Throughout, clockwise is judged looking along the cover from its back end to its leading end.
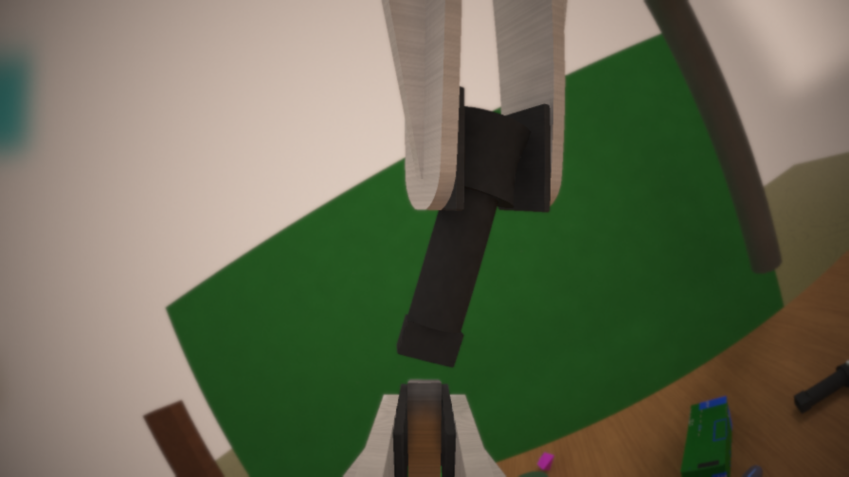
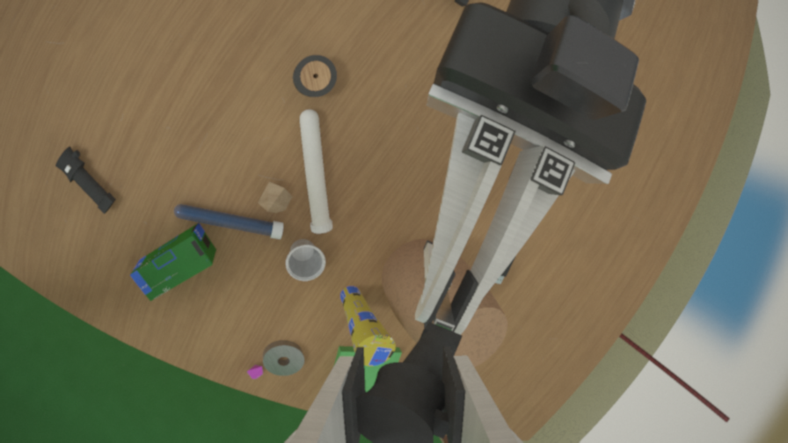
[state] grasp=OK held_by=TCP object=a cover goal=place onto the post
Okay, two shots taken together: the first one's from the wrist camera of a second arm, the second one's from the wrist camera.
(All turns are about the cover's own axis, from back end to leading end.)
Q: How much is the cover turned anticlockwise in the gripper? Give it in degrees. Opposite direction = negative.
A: -20
